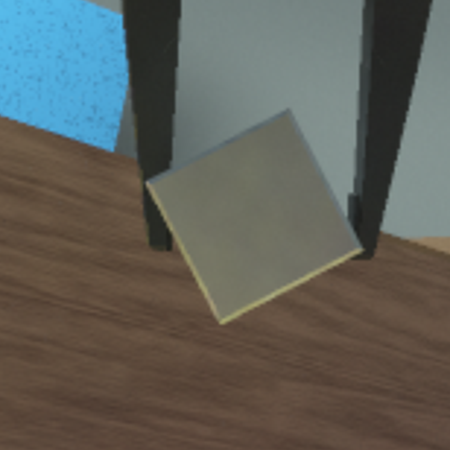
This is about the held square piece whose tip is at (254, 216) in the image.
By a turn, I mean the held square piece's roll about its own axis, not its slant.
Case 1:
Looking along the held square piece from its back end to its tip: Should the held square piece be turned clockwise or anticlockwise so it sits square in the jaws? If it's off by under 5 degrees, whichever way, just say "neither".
Anticlockwise

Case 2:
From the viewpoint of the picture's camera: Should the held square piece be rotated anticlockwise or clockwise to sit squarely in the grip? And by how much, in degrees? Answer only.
Clockwise, 31 degrees

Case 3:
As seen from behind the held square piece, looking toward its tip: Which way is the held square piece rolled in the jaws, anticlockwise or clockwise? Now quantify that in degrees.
Clockwise, 31 degrees

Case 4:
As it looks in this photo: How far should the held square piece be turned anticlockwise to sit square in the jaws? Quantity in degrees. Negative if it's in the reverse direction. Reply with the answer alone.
-31
